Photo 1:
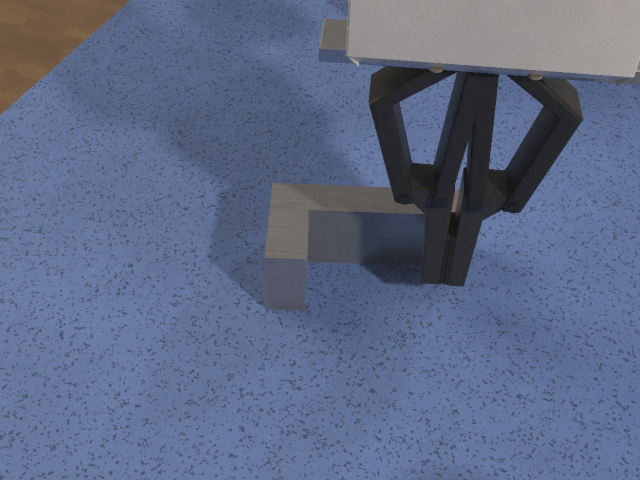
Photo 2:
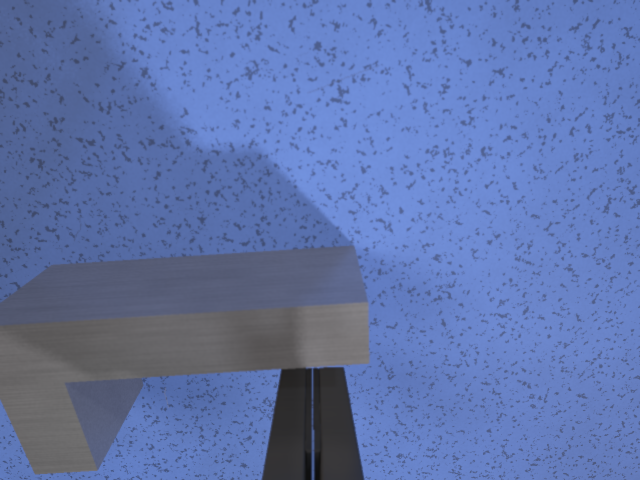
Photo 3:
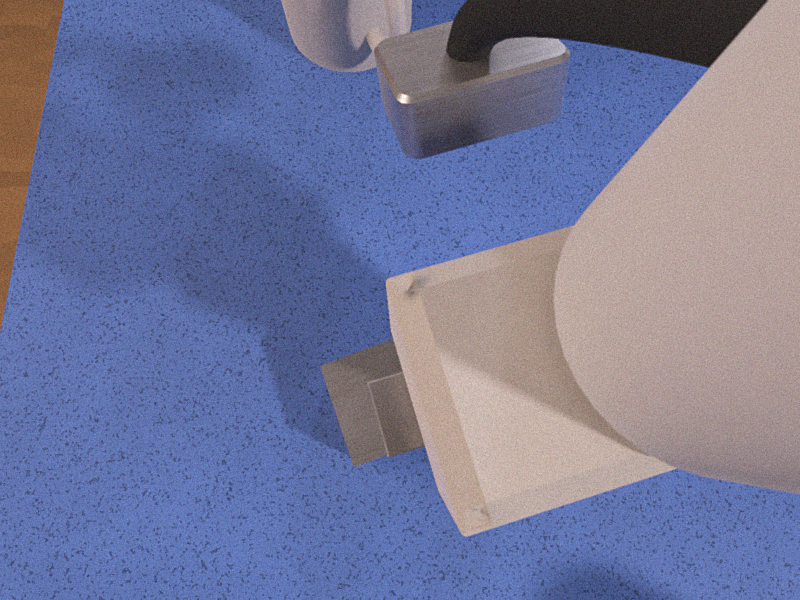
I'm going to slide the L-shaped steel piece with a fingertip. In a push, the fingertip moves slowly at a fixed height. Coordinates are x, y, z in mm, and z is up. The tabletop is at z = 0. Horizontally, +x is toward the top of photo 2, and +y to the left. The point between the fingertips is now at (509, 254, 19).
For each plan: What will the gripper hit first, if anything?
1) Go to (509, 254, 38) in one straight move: Nothing
